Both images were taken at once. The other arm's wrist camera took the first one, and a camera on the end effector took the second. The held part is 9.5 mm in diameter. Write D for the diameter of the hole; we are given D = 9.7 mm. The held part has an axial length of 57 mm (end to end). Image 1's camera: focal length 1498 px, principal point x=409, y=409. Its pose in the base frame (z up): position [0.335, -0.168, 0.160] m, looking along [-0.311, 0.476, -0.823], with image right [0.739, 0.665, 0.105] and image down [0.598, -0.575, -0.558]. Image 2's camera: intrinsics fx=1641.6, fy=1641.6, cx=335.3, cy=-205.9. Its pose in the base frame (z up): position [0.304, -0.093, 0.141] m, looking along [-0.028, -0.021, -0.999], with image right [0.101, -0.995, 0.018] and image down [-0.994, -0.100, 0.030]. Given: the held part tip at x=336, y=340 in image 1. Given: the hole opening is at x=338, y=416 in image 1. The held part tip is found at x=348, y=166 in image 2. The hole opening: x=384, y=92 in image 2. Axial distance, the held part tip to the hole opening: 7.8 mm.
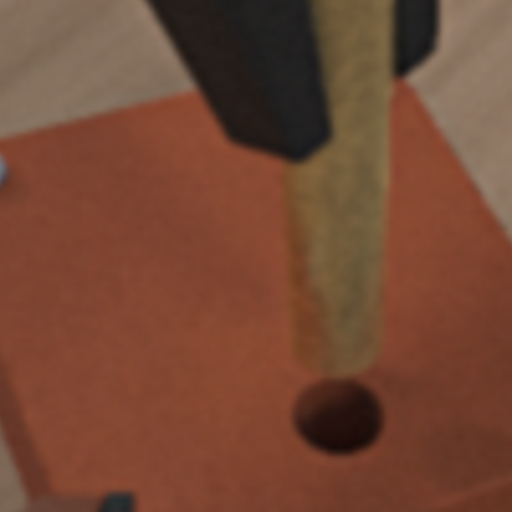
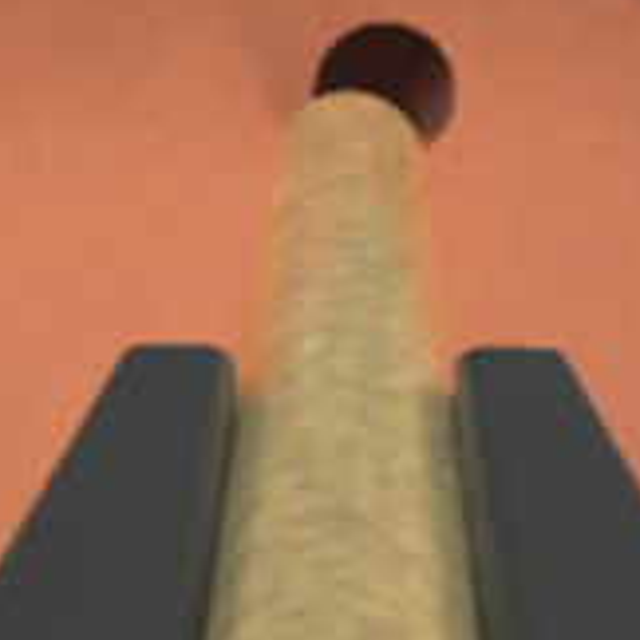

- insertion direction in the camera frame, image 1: [-0.11, 0.56, 0.82]
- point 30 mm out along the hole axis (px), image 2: x=414, y=222

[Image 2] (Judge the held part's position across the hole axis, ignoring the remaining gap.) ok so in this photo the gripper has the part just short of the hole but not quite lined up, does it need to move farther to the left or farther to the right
farther to the right

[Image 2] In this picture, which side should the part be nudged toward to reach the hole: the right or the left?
It should be nudged toward the right.
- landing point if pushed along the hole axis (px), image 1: x=331, y=384
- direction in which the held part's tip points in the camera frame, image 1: [-0.03, 0.63, 0.77]
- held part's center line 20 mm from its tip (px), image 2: x=346, y=312

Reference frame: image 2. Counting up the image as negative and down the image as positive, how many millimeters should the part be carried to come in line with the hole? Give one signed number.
-3.0 mm

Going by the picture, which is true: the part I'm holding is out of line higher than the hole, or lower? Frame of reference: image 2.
lower
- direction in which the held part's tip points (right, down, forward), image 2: [0.01, -0.14, 0.99]
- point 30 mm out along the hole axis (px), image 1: x=361, y=223
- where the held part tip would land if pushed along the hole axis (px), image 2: x=345, y=136

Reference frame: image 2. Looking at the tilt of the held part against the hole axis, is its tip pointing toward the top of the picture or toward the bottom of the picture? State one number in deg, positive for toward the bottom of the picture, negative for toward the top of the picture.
-7

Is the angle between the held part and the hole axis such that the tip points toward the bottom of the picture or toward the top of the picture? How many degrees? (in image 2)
7° up
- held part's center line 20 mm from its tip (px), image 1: x=335, y=191

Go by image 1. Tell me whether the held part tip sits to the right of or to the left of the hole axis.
left

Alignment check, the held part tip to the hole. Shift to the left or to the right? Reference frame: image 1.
right
